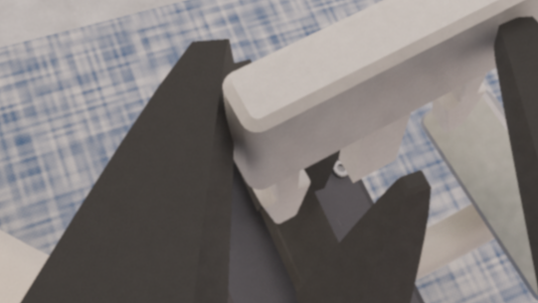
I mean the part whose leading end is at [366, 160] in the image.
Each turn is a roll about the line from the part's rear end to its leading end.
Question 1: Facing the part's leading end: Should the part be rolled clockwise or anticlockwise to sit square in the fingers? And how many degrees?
anticlockwise, 27°
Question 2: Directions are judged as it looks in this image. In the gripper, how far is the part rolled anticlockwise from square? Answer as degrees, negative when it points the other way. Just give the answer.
27
